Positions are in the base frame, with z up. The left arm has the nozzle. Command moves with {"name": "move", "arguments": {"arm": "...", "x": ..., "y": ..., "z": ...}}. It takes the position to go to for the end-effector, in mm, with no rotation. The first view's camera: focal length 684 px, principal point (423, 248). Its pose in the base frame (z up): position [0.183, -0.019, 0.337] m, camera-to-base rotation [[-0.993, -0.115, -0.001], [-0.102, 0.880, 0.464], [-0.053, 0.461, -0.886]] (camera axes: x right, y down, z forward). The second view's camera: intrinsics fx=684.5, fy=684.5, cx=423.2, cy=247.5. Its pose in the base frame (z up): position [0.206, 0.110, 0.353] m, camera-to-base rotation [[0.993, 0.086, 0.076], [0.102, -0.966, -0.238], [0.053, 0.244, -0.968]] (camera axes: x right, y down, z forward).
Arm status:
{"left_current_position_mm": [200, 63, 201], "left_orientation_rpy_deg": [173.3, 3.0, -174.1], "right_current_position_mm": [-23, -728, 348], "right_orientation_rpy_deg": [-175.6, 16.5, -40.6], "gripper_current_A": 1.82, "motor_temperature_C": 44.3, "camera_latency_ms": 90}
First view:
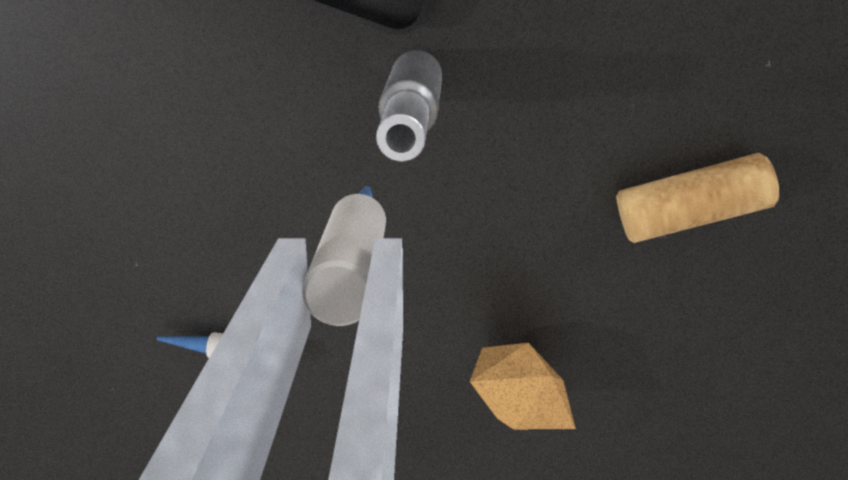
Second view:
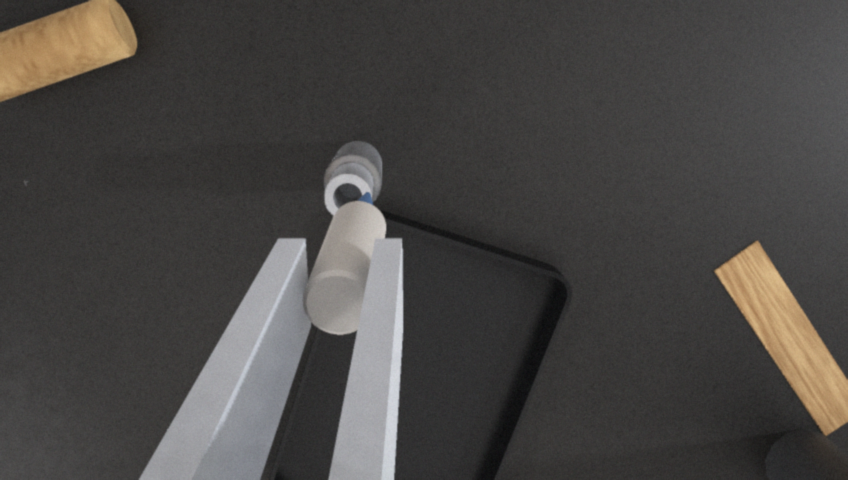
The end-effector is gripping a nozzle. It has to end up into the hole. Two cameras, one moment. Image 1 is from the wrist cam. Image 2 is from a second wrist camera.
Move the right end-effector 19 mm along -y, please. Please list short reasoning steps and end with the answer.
Now at [-23, -728, 348]
Move by [0, -19, 0]
x: -23 + 0 = -23
y: -728 - 19 = -747
z: 348 + 0 = 348
=> {"name": "move", "arguments": {"arm": "right", "x": -23, "y": -747, "z": 348}}
